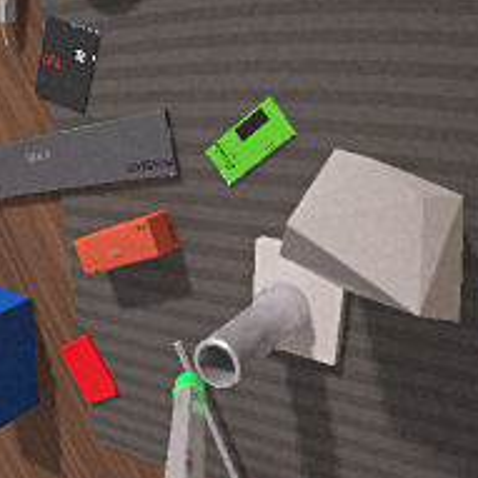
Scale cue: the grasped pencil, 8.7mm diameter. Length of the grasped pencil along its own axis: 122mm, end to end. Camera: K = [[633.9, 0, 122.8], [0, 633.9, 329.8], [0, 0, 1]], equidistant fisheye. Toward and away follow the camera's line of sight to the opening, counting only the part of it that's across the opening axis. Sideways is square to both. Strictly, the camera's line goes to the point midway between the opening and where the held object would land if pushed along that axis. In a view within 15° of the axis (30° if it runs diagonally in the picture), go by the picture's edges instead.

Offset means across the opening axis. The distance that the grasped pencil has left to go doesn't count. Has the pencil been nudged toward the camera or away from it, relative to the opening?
Away from it
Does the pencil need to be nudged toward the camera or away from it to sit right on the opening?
Toward it
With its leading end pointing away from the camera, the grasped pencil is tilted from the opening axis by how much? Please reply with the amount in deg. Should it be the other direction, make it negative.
32
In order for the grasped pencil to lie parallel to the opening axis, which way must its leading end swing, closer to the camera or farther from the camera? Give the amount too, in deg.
Closer, 32°
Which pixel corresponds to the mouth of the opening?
(216, 364)
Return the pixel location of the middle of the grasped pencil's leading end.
(189, 385)
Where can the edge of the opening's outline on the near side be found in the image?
(229, 354)
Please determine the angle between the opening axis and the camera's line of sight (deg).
41°
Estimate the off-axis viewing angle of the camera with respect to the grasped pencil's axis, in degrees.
17°
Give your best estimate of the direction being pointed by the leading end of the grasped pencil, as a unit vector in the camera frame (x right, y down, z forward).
[0.12, -0.21, 0.97]
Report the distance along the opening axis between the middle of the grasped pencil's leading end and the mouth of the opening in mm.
13.0 mm
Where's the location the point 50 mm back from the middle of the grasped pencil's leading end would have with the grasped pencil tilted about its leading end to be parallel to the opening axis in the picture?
(75, 475)
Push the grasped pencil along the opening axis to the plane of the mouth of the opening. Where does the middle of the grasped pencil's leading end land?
(212, 367)
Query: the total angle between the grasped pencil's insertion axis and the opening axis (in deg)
35°
